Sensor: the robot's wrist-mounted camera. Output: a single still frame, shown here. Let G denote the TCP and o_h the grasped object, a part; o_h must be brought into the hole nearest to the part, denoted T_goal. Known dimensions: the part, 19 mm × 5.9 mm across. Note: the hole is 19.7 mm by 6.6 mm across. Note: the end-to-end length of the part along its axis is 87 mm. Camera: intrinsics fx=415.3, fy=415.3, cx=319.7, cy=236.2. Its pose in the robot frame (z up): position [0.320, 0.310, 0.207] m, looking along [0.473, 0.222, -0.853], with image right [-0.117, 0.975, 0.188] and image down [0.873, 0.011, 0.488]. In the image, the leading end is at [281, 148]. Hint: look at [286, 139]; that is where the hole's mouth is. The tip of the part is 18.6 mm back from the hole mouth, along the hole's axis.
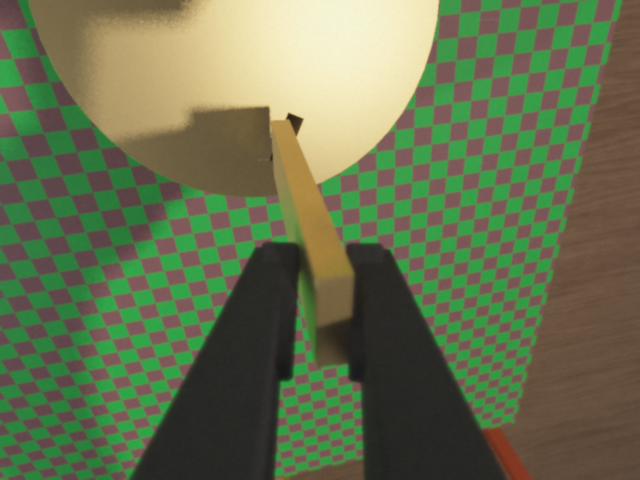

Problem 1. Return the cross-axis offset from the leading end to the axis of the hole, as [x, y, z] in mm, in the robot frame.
[2.3, 4.2, 0.0]
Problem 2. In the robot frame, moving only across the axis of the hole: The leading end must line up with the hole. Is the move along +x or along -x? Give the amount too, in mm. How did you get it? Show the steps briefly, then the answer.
Move right ≈ 2.8 mm, along [-0.42, 0.91, 0.00]
Move farther from the camera ≈ 3.9 mm, along [0.91, 0.42, 0.00]
x: 2.8 × -0.42 + 3.9 × 0.91 = 2.4 mm
So: +x, 2.4 mm
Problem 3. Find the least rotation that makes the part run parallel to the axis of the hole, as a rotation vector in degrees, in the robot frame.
[-1, -1, 0]
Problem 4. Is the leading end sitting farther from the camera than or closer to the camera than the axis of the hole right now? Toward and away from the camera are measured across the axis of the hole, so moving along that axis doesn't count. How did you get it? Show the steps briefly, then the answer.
Leading end at [281, 148], hole at [286, 139]
Gap along the axis ≈ 18.6 mm
Pushed straight in, it lands at [275, 132]
Its miss has a component of 10.2 px closer to the camera
Scale that way ≈ 2.62 px/mm
Offset = 10.2 / 2.62 = 3.9 mm
So: closer
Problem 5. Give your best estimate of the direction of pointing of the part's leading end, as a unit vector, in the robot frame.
[-0.02, 0.01, -1.00]
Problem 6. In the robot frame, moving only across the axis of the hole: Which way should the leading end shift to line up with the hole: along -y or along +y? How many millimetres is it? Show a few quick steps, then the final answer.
Move right ≈ 2.8 mm, along [-0.42, 0.91, 0.00]
Move farther from the camera ≈ 3.9 mm, along [0.91, 0.42, 0.00]
y: 2.8 × 0.91 + 3.9 × 0.42 = 4.2 mm
So: +y, 4.2 mm
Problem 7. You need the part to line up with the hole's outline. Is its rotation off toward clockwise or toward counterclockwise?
It's off toward counterclockwise.
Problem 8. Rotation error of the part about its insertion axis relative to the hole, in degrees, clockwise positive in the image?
-24
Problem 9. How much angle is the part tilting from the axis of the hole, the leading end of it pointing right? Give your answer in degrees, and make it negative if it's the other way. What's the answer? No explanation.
1
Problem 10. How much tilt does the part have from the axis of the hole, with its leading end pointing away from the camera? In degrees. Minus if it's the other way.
-1
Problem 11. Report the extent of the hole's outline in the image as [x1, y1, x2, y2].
[269, 112, 304, 165]
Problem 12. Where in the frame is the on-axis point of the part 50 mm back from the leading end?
[301, 217]
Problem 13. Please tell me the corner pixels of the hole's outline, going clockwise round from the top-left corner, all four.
[288, 112], [304, 118], [284, 165], [269, 160]
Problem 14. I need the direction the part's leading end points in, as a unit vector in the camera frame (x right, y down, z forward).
[-0.18, -0.51, 0.84]
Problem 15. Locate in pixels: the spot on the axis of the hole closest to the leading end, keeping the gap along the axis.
[292, 155]
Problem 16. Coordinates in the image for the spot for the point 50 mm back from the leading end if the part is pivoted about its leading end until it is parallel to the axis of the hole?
[304, 213]
